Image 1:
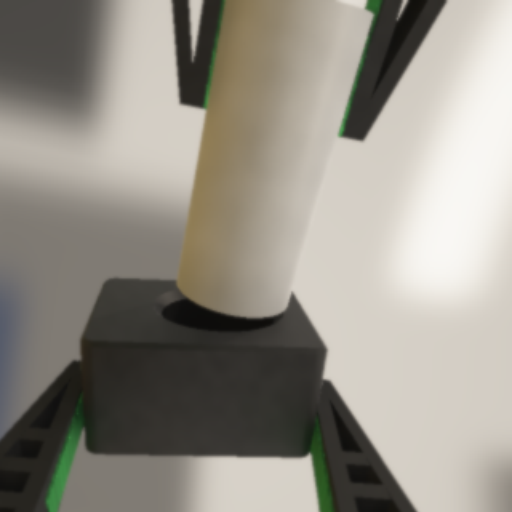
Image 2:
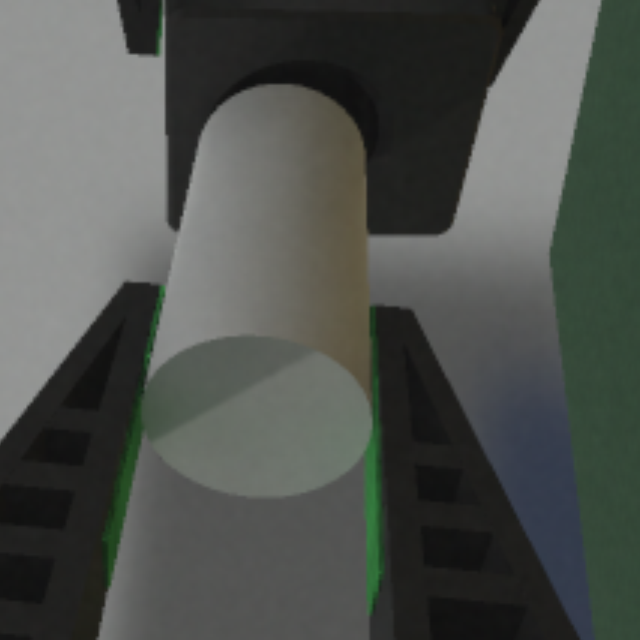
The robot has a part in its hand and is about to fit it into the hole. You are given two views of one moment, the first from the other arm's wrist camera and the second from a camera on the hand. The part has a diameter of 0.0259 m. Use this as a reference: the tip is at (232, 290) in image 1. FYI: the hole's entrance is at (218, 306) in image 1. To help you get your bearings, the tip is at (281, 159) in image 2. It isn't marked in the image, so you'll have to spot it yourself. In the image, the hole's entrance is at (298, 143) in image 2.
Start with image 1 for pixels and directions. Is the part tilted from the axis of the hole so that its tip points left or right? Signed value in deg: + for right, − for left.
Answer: -7.8
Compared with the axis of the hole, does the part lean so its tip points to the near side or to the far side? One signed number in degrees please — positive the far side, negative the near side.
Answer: 5.2
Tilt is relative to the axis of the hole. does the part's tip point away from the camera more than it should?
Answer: yes
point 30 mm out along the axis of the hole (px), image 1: (227, 169)
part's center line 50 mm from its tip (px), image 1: (291, 38)
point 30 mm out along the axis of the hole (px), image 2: (316, 276)
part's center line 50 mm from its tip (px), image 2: (259, 385)
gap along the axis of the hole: 4.0 mm
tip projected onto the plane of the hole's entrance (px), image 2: (279, 144)
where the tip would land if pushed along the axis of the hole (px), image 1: (231, 306)
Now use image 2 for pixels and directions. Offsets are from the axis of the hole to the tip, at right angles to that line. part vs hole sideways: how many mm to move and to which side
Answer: 3.0 mm, right
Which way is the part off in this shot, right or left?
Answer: It's off to the left.
